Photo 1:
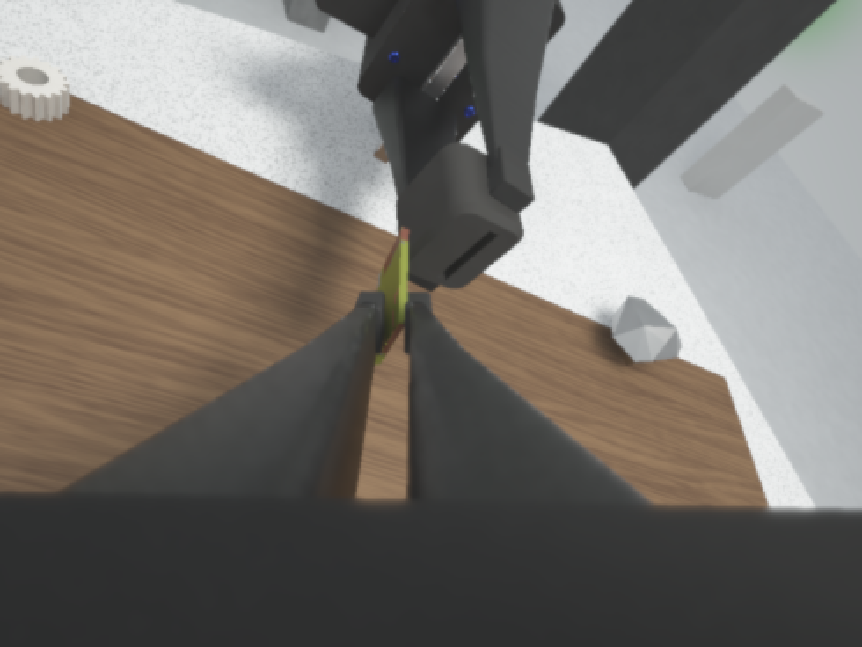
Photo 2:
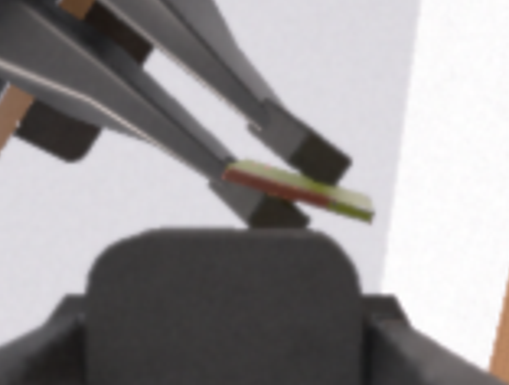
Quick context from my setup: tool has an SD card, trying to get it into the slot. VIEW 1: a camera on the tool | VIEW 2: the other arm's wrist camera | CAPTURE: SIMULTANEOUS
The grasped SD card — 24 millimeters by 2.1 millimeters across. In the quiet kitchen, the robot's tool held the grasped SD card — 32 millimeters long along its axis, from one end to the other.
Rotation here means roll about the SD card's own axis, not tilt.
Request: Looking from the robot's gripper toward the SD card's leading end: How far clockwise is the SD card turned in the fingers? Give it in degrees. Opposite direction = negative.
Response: 18
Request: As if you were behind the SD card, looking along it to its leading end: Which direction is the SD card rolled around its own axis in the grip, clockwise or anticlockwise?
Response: Clockwise
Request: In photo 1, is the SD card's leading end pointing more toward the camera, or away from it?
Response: Away
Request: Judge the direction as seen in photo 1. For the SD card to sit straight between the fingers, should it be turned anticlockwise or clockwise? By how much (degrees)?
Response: 18° anticlockwise
